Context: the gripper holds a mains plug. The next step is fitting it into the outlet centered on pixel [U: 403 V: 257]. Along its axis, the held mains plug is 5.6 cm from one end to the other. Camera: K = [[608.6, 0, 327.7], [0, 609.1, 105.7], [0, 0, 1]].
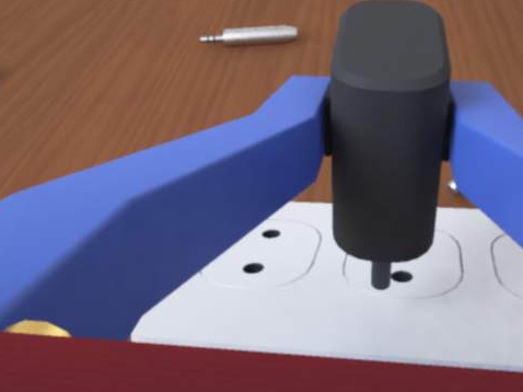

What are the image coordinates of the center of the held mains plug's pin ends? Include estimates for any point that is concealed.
(381, 253)
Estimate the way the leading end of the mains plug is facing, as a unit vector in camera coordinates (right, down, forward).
[0.01, 0.86, 0.51]
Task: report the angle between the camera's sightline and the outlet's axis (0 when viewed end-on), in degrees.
60
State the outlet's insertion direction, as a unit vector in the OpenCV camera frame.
[0.03, 0.96, 0.27]
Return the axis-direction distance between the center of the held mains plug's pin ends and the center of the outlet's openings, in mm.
10.0
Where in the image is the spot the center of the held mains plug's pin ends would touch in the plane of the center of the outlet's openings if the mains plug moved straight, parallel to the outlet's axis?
(381, 291)
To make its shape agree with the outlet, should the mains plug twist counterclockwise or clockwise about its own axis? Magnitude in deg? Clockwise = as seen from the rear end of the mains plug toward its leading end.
3 degrees clockwise
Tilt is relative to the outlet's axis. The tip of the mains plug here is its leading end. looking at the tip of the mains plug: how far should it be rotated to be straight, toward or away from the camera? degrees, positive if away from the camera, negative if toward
-15°
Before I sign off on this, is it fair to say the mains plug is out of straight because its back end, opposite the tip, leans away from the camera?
No
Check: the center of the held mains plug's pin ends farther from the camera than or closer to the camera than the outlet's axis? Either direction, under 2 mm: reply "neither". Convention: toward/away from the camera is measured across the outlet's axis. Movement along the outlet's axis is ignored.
closer
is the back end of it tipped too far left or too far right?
right
